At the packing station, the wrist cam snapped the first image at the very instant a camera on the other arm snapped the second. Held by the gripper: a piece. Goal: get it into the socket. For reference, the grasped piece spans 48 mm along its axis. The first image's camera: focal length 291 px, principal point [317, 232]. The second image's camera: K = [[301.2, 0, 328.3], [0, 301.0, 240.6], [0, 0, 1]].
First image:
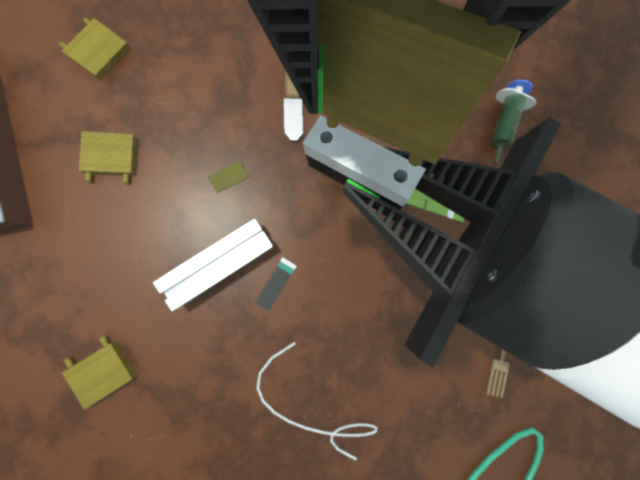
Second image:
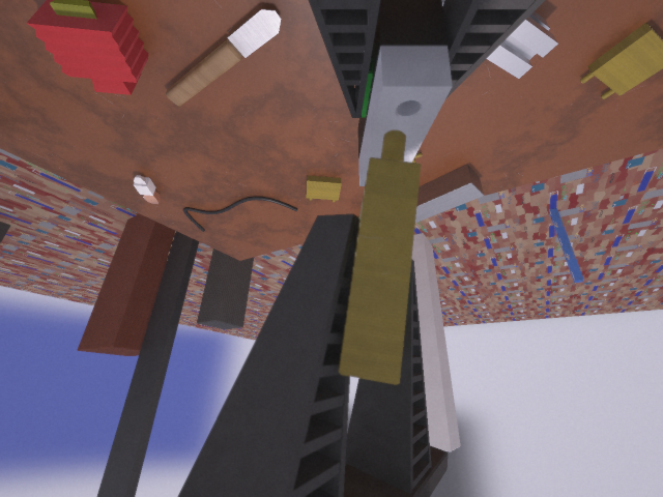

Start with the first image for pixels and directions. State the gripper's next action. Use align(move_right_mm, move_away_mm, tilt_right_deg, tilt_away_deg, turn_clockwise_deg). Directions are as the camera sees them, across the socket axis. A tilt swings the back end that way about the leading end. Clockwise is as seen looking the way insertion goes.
align(-2.7, -2.4, -2, -9, 2)
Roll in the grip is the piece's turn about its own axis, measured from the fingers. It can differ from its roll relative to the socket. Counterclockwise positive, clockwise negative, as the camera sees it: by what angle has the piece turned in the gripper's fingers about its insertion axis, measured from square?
-29.7°
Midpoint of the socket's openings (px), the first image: [362, 155]
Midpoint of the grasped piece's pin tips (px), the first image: [372, 142]
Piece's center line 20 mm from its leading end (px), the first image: [383, 102]
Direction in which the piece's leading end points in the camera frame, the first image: [0.01, 0.31, 0.95]
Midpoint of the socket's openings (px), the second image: [393, 150]
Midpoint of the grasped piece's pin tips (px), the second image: [384, 171]
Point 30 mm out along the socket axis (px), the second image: [399, 254]
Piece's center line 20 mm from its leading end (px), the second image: [375, 243]
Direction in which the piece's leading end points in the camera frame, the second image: [0.16, -0.96, 0.23]
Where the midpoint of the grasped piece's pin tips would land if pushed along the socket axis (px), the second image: [383, 146]
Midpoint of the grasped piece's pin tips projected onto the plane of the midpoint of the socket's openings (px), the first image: [370, 151]
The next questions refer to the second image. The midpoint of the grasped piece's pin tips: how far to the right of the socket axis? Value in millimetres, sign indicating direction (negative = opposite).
-3
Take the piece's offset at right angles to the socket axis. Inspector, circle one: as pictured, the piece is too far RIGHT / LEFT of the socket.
Left
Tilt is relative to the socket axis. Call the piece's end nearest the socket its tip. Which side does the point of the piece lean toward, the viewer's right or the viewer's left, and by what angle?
The viewer's right, 9.1°
